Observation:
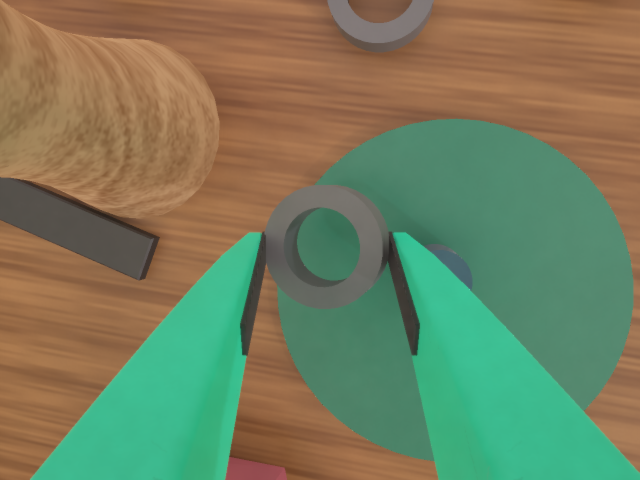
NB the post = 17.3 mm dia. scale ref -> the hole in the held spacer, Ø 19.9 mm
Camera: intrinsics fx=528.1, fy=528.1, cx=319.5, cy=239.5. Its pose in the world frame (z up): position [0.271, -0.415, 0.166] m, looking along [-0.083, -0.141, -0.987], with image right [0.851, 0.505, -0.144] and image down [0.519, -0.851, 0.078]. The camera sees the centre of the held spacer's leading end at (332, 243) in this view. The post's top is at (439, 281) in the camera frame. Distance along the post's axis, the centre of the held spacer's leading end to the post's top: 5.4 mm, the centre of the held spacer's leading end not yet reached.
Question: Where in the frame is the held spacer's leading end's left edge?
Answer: (278, 241)

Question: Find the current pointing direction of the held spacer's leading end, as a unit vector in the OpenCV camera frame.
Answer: [0.30, -0.10, 0.95]

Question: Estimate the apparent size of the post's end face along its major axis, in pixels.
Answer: 66 px

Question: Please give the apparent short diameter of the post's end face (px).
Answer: 63 px

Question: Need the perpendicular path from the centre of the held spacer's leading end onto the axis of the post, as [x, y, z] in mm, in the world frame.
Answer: [29.8, 5.5, 0.0]

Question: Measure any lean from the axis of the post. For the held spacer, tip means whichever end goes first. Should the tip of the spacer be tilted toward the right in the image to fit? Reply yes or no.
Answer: no

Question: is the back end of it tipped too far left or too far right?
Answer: left

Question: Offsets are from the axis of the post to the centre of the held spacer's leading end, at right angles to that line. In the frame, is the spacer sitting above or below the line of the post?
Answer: Above

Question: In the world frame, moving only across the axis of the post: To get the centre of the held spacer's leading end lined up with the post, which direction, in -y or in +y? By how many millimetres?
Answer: +y, 5.5 mm

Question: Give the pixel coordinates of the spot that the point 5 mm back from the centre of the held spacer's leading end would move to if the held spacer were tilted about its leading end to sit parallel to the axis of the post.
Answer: (329, 245)

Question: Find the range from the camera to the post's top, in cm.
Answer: 14.6 cm

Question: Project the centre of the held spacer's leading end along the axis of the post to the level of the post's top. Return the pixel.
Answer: (334, 241)

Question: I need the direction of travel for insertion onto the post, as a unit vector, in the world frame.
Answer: [0.00, 0.00, -1.00]

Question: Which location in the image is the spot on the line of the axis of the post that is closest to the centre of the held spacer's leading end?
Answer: (441, 285)

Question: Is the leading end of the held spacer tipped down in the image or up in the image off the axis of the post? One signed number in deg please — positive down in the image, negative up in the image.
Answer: -1

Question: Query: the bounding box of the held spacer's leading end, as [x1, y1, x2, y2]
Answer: [278, 185, 390, 300]

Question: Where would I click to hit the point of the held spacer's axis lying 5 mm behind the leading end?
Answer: (326, 245)
